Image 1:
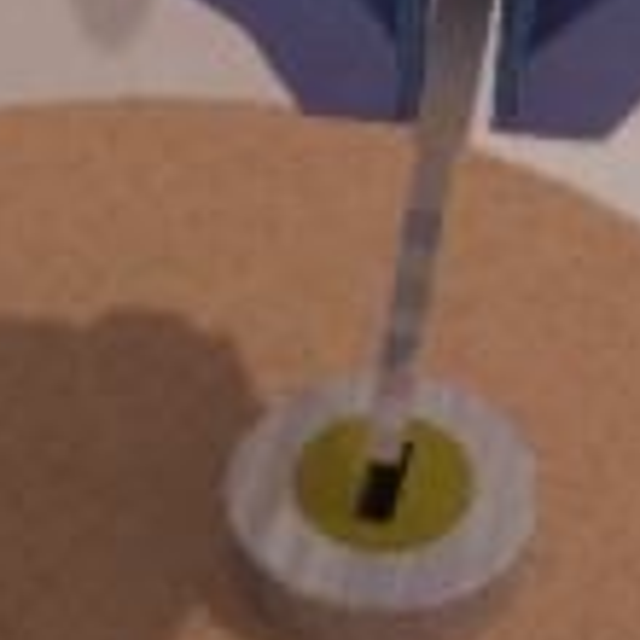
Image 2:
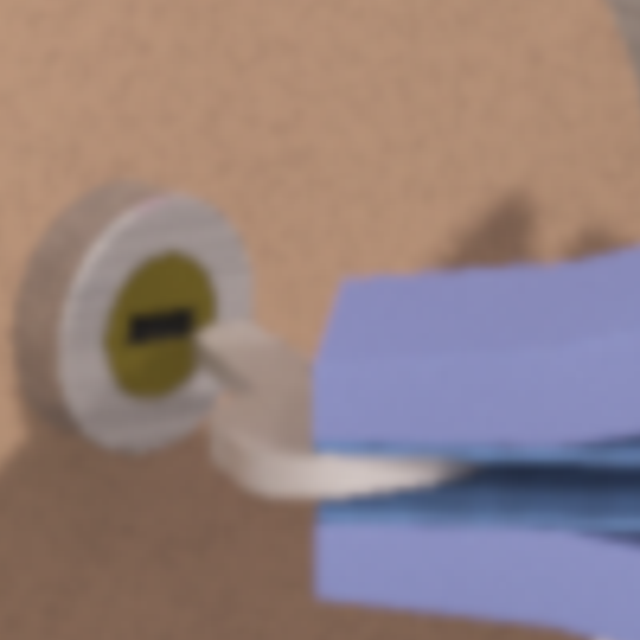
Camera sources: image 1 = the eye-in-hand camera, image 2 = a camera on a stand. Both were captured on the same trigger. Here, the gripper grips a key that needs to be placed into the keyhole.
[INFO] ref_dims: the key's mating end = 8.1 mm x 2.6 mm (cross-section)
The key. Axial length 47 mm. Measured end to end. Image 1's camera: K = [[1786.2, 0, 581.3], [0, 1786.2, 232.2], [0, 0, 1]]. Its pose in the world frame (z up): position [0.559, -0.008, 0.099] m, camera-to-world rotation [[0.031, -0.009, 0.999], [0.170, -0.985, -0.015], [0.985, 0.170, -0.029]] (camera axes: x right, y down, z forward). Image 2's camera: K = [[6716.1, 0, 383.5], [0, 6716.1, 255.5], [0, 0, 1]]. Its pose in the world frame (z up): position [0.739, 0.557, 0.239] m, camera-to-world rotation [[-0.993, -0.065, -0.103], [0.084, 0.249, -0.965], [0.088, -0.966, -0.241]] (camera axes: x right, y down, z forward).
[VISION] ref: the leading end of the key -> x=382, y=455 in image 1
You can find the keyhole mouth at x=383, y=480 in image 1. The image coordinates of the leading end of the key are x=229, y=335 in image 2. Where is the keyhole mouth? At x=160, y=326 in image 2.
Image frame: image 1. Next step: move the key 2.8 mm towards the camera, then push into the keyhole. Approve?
No. That move goes the wrong way. Tilt the key's tail end 6 deg left and 26 deg towards the camera, pivoting on its tip. Turn it 8 deg clockwise, as seen from its tail end. Move the key 2.8 mm away from the camera. Then slide it straight in.
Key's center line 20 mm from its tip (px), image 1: x=427, y=195
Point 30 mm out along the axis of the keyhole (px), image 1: x=400, y=183
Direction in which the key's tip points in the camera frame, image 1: [-0.19, 0.95, 0.24]
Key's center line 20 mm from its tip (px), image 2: x=294, y=390
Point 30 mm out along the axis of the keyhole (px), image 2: x=393, y=407
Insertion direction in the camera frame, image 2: [-0.70, -0.23, 0.67]
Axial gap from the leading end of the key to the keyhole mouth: 6.1 mm
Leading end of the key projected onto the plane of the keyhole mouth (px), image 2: x=183, y=319
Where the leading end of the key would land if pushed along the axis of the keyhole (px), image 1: x=379, y=508
